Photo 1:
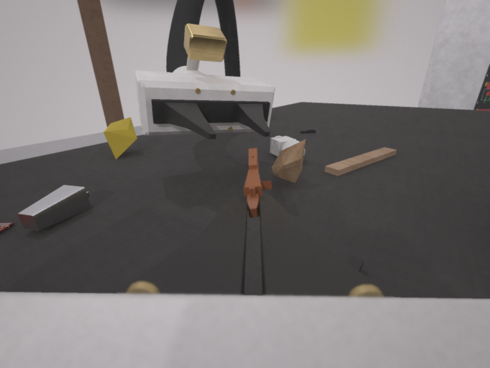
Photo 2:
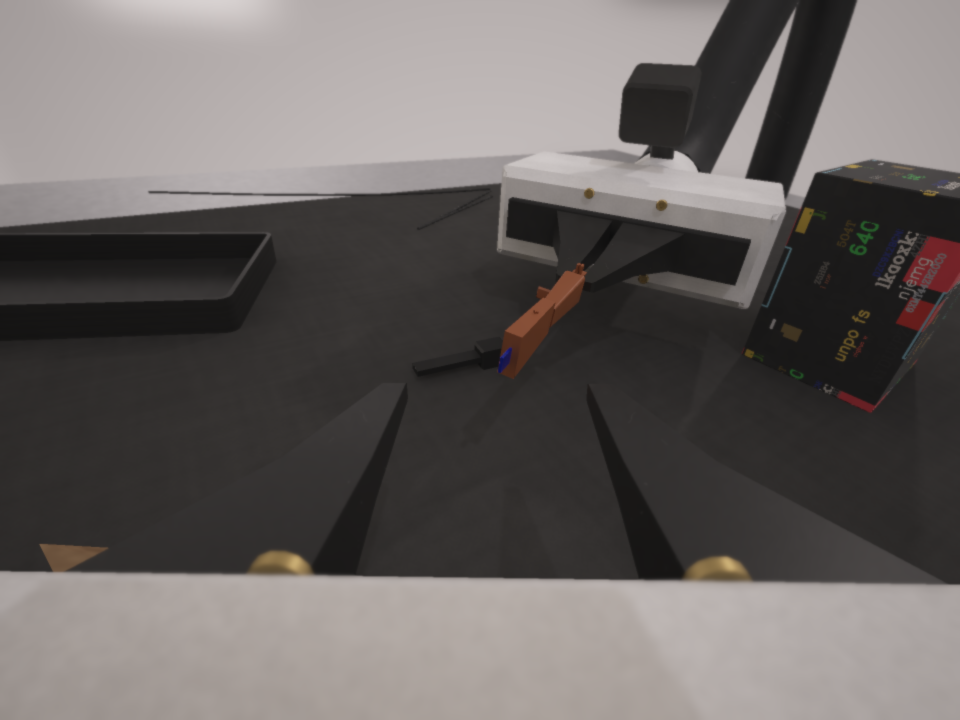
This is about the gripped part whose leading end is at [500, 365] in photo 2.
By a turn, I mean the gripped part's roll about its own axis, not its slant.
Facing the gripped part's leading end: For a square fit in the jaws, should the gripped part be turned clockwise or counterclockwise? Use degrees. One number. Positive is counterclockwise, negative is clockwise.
+5.4

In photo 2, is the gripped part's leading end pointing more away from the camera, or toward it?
Toward

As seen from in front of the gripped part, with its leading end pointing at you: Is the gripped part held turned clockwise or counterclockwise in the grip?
Clockwise

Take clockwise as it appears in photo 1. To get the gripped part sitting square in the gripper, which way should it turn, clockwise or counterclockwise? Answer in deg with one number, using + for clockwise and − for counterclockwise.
+5.4

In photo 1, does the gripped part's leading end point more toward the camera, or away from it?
Away
